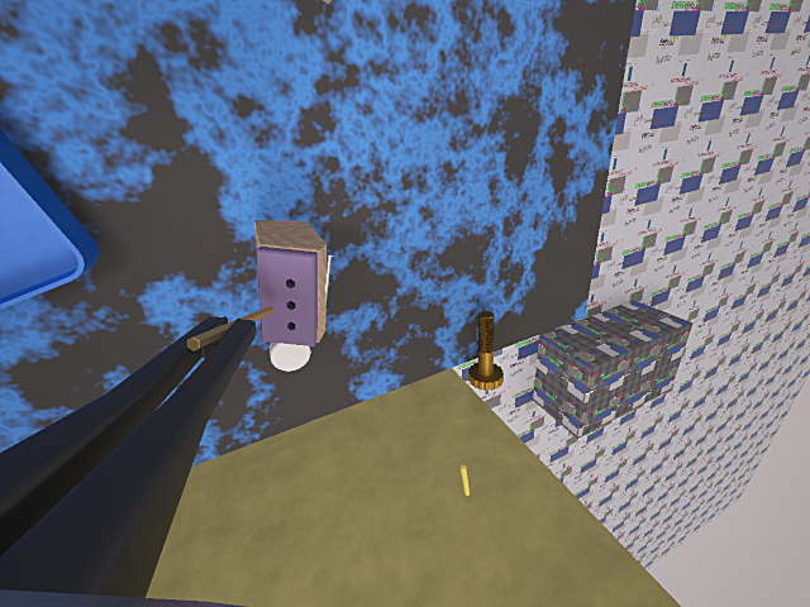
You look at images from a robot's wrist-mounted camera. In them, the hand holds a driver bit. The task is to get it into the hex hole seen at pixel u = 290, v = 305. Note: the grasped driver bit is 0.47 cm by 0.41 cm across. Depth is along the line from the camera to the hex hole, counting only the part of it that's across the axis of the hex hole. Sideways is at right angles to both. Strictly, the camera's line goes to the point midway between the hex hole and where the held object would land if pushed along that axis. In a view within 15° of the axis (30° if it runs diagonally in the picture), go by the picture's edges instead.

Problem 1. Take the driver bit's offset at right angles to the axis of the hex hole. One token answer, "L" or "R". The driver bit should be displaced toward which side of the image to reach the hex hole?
R
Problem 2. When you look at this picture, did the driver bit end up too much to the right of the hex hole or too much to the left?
left
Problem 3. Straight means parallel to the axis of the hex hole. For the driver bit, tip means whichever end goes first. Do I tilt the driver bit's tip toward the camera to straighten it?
Yes.
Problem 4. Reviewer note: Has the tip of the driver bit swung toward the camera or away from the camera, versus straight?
The tip has swung 12° away from the camera.
